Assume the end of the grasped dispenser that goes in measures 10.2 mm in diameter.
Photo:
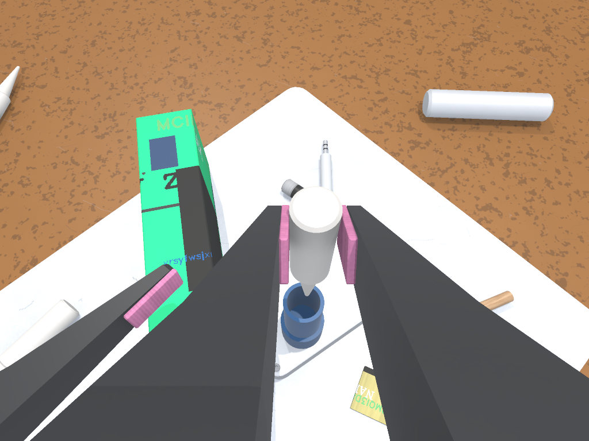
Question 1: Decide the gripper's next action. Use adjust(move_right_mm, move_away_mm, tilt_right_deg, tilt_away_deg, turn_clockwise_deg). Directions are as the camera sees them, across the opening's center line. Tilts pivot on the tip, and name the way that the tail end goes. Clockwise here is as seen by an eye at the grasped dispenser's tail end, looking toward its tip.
adjust(-1.2, 0.7, 0, 0, 0)

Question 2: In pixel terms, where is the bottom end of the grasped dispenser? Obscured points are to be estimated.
(307, 293)

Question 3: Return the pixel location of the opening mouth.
(303, 302)

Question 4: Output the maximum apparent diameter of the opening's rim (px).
34

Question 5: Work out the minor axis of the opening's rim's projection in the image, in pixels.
33

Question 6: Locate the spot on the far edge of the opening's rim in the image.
(304, 285)

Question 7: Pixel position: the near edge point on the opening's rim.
(302, 318)

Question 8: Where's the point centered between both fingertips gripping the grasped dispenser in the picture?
(313, 224)

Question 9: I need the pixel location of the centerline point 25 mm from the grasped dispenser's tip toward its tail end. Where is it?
(309, 273)

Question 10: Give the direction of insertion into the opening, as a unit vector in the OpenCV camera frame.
[0.00, 0.46, 0.89]

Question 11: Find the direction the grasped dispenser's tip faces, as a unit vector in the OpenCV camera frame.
[0.00, 0.46, 0.89]

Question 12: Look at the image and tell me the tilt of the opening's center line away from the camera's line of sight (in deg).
16

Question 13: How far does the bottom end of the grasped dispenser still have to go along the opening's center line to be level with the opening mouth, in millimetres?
14.7 mm

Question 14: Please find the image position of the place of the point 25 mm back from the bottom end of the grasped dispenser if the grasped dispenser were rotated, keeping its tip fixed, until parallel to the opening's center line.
(308, 273)

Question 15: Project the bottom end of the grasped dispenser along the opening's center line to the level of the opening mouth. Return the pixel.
(306, 303)
